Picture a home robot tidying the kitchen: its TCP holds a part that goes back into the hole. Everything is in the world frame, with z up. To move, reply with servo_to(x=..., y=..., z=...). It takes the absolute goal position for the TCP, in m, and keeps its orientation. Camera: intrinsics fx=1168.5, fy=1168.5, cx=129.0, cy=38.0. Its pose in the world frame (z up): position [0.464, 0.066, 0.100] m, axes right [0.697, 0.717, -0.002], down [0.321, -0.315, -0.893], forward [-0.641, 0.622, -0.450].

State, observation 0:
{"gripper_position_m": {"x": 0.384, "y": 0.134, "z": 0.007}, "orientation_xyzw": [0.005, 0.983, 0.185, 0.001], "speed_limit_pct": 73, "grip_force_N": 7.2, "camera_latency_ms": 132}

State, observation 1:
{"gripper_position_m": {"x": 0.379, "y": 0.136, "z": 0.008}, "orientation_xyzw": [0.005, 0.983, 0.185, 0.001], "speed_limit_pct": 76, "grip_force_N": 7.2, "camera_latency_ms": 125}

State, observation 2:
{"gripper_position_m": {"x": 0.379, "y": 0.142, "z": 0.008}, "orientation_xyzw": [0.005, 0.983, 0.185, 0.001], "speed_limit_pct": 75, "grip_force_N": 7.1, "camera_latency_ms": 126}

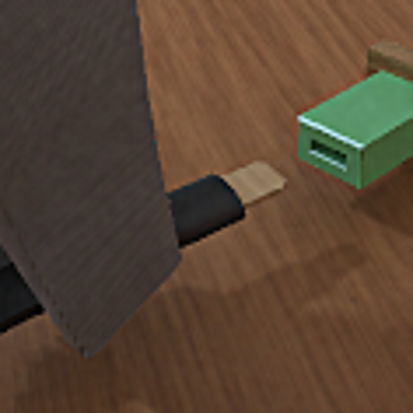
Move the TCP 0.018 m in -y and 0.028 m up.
servo_to(x=0.379, y=0.124, z=0.036)
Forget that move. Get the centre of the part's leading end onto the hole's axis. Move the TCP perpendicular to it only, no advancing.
servo_to(x=0.380, y=0.142, z=0.007)
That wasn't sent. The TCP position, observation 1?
{"x": 0.379, "y": 0.136, "z": 0.008}
